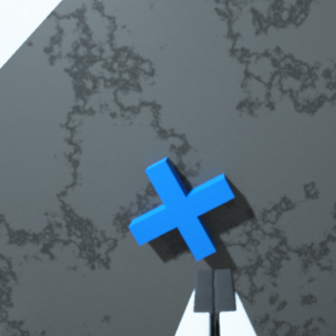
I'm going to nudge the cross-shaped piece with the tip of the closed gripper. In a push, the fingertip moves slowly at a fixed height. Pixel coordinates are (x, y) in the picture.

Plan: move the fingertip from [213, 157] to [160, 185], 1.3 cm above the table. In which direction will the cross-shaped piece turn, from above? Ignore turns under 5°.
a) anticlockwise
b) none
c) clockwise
a
